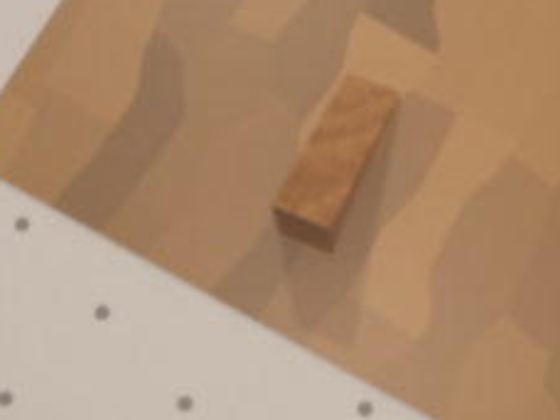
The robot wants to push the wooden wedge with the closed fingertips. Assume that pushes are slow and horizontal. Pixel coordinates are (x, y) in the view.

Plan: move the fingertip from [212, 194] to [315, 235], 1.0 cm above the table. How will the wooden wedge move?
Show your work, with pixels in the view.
In the view, it goes mostly right.
The center of mass is at [329, 176].
The push's line passes below the center of mass.
Pushing right, below the center of mass, turns it counterclockwise.
Answer: It slides, and turns counterclockwise by about 25° (seen from above).
